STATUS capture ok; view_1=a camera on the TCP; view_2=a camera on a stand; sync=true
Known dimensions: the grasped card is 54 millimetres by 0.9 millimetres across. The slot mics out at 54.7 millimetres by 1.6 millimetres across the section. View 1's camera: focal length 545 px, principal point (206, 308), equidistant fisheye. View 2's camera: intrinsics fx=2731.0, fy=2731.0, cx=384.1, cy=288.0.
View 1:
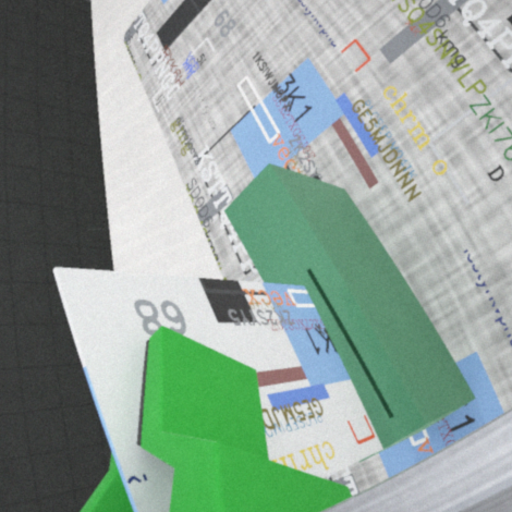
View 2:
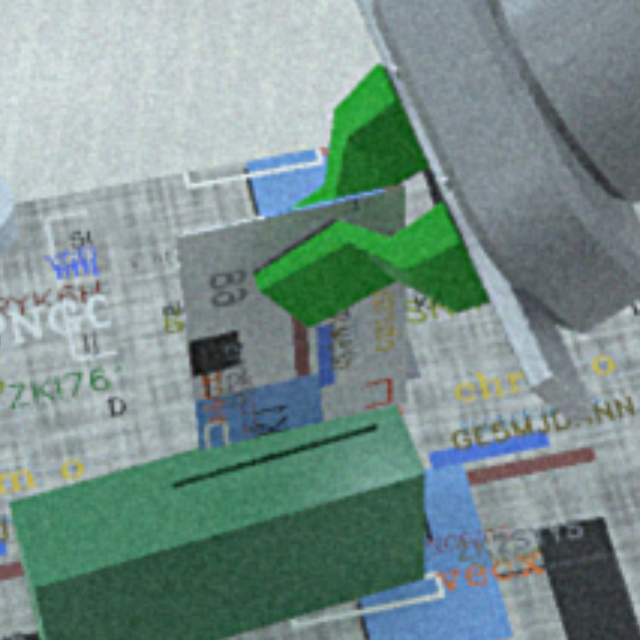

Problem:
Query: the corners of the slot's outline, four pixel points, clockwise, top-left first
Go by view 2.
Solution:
(174, 482), (373, 425), (375, 429), (176, 487)
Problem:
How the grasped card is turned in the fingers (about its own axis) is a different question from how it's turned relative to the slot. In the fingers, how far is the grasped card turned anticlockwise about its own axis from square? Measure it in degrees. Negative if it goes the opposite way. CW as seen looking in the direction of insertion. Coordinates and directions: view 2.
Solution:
-3
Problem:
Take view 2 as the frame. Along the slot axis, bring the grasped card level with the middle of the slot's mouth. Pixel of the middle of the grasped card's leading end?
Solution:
(305, 448)
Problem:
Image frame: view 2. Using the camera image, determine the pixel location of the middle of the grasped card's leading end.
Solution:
(303, 425)
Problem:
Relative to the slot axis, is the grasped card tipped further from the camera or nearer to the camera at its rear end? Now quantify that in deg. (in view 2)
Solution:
1° further
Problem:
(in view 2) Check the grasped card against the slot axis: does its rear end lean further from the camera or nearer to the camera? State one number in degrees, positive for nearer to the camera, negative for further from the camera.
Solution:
-1
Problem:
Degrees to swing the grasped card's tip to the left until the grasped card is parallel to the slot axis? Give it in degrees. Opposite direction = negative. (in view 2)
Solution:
0
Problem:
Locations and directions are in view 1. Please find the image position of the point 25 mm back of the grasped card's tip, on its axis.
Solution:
(295, 372)
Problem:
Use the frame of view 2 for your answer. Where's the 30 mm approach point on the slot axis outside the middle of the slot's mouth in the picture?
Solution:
(271, 390)
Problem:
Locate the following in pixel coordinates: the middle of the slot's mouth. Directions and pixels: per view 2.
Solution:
(275, 455)
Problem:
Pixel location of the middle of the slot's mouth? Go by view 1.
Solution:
(349, 340)
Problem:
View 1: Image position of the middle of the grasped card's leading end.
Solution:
(342, 365)
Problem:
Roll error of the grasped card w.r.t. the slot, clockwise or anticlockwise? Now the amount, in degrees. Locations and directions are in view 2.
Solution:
3° clockwise
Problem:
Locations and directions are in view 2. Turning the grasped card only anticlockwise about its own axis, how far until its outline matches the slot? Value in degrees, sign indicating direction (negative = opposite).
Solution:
3
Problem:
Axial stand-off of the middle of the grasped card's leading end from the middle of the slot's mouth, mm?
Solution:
10.9 mm
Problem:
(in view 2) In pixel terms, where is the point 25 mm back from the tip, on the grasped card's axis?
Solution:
(300, 367)
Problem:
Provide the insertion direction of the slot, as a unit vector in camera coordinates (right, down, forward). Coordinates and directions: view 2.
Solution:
[0.01, 0.59, 0.81]
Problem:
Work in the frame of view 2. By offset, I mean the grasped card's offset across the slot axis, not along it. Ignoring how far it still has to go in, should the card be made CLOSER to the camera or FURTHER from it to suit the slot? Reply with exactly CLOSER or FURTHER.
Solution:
CLOSER
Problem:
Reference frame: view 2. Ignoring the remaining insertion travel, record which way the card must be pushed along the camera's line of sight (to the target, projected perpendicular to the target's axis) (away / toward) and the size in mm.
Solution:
Toward, 1.6 mm
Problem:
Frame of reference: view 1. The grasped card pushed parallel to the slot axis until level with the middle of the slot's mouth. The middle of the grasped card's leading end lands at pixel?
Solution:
(360, 362)
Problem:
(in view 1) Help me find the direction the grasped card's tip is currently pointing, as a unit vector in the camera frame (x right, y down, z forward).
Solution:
[0.68, 0.01, 0.73]
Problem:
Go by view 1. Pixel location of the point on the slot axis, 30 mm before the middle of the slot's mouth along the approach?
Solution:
(294, 345)
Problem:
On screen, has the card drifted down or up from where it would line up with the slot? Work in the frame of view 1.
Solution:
Down
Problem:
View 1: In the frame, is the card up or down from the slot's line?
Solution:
It's down from the line in the frame.
